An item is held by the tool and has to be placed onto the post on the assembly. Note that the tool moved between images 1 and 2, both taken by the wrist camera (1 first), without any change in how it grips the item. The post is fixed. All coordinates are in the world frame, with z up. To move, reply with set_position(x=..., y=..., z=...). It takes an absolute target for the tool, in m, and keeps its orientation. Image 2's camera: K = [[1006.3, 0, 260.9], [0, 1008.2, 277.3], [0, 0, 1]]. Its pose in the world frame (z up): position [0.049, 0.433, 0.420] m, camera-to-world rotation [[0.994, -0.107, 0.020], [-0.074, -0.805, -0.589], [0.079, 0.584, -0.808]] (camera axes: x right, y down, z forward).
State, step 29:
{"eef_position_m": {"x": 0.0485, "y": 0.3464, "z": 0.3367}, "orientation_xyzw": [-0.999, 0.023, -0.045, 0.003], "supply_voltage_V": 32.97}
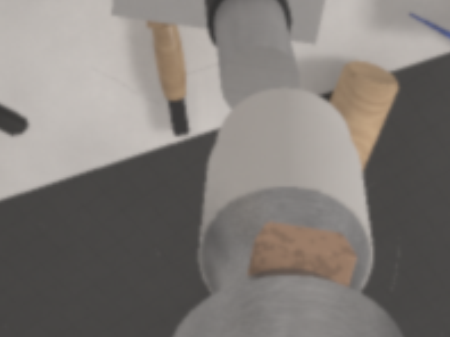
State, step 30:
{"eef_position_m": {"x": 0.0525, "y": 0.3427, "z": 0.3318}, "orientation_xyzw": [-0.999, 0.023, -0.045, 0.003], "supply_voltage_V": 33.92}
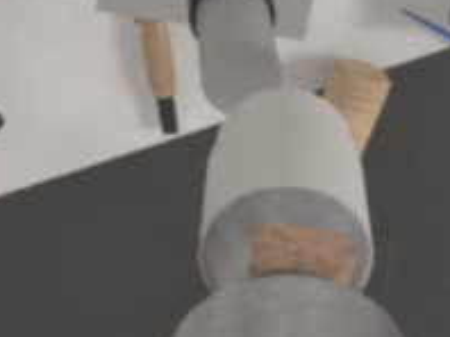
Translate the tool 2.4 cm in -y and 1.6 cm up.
set_position(x=0.0525, y=0.3187, z=0.3478)
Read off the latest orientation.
[-0.999, 0.023, -0.045, 0.003]
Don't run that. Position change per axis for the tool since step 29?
{"x": 0.0040, "y": -0.0037, "z": -0.0049}
